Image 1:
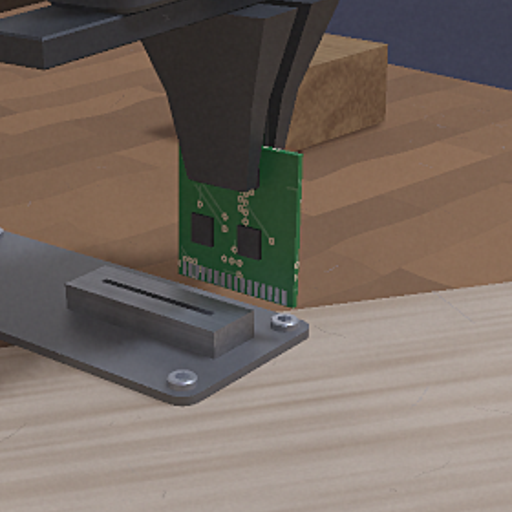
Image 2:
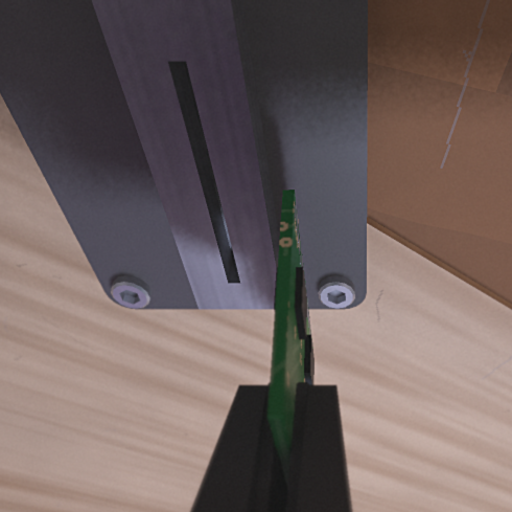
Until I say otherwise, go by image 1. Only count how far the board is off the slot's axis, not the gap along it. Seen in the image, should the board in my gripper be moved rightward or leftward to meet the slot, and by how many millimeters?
Leftward, 19.1 mm

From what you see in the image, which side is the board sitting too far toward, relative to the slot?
The right

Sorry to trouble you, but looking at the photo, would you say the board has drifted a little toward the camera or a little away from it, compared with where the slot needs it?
toward

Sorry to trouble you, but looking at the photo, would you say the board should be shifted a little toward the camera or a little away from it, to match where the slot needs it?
away

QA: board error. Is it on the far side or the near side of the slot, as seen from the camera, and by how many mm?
Near side, 1.4 mm

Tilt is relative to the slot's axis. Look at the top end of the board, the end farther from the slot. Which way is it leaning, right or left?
Right

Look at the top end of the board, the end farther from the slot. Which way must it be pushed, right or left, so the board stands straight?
Left
